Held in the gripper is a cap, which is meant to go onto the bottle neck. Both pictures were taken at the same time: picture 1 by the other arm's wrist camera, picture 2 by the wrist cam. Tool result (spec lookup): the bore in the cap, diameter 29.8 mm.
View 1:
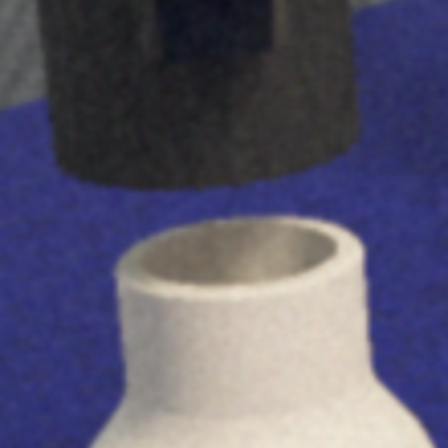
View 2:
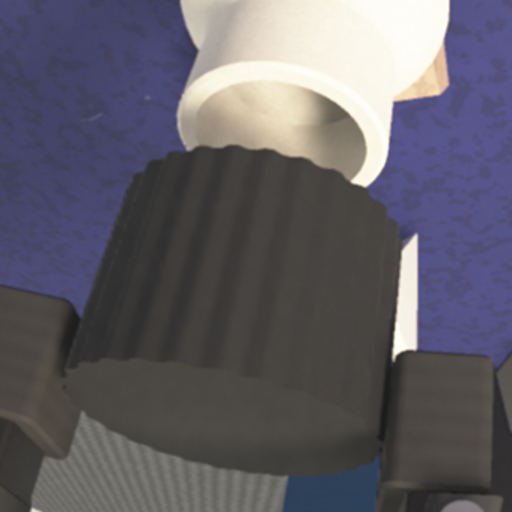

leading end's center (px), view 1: [207, 145]
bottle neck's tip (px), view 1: [238, 253]
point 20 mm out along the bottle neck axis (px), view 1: [225, 88]
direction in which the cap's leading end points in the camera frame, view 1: [0.08, 0.96, 0.28]
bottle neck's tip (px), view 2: [279, 143]
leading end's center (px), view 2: [261, 235]
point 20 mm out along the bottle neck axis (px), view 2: [250, 268]
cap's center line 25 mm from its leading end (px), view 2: [221, 419]
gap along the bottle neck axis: 13.4 mm
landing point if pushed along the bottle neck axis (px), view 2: [279, 155]
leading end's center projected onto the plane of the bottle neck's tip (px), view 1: [217, 255]

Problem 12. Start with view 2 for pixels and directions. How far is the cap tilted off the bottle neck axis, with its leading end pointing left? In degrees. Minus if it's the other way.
1

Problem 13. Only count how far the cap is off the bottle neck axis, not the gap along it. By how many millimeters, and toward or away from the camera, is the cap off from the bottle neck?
2.5 mm away from the camera.

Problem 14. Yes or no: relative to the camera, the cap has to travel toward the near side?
Yes

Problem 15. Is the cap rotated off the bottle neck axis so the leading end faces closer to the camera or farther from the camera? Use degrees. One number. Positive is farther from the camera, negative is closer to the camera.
-1
